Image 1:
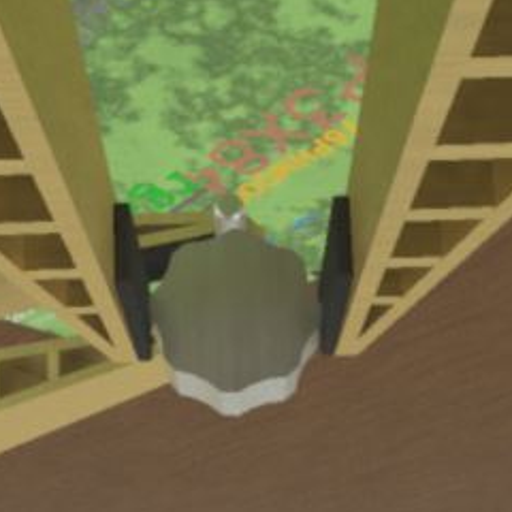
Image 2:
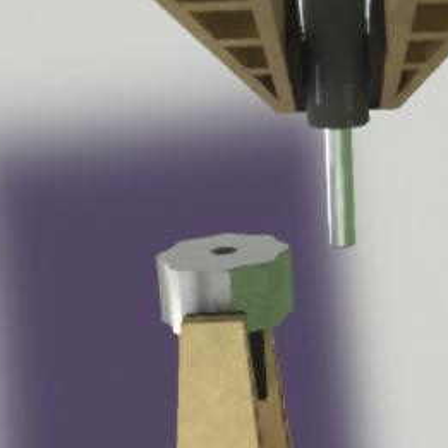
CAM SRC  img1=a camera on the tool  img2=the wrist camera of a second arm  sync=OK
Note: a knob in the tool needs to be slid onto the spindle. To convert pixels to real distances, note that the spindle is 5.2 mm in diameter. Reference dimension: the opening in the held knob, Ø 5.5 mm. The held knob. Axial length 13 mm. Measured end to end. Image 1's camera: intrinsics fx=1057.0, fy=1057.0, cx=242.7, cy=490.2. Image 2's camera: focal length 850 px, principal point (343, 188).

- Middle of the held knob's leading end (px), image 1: (236, 338)
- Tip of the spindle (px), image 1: (229, 205)
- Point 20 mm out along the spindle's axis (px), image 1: (228, 146)
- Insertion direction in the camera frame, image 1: [0.00, 0.19, 0.98]
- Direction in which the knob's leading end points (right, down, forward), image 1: [0.00, 0.19, 0.98]
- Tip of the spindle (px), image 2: (342, 245)
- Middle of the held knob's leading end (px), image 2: (224, 250)
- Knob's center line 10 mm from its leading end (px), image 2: (227, 297)
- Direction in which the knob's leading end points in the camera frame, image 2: [-0.04, -0.98, -0.22]
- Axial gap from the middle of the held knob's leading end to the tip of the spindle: 0.3 mm
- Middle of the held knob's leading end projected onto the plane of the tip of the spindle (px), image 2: (223, 249)
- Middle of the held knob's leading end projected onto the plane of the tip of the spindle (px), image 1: (236, 338)
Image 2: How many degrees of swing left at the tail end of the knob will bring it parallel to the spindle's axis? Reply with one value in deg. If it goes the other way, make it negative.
0.5
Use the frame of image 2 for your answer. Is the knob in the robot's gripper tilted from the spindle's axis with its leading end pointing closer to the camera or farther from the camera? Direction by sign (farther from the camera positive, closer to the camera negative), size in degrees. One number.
0.5
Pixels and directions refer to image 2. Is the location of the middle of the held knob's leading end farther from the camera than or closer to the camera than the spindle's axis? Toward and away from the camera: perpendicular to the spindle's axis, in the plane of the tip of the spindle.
Farther
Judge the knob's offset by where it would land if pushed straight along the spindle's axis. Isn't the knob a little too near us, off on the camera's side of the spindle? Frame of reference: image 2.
No
